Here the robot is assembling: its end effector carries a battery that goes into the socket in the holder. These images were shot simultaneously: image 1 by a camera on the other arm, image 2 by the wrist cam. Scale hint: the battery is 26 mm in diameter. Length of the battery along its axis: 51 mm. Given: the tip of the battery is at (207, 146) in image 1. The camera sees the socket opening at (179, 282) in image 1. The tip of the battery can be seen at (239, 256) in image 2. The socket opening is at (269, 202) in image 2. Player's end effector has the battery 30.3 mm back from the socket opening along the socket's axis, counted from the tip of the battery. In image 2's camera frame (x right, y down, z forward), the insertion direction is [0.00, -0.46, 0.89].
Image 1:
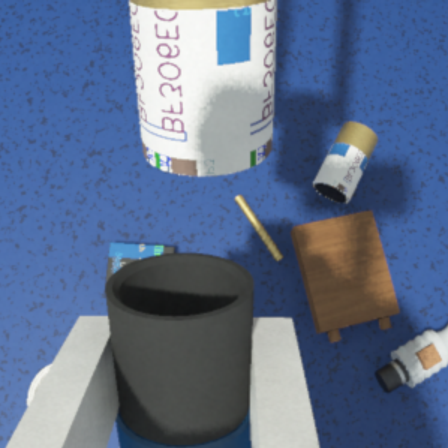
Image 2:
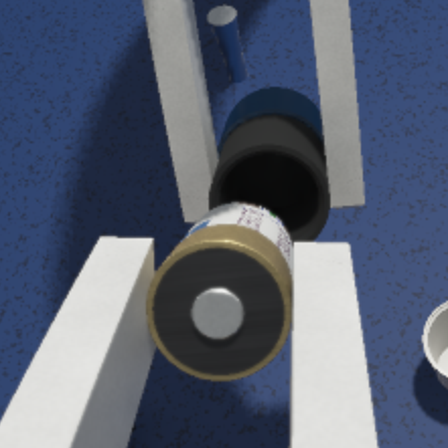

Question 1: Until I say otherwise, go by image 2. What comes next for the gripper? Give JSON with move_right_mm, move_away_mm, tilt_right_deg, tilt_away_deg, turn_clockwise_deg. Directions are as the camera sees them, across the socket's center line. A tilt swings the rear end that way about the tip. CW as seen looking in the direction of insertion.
{"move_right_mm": 5.7, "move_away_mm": -3.2, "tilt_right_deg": 2, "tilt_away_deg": 13, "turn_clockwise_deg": 0}
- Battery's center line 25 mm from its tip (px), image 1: (204, 28)
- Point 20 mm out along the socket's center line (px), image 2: (266, 230)
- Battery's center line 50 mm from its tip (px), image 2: (218, 312)
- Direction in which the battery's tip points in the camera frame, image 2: [0.00, -0.25, 0.97]
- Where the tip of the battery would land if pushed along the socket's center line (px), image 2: (246, 211)
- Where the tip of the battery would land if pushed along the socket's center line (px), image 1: (208, 279)
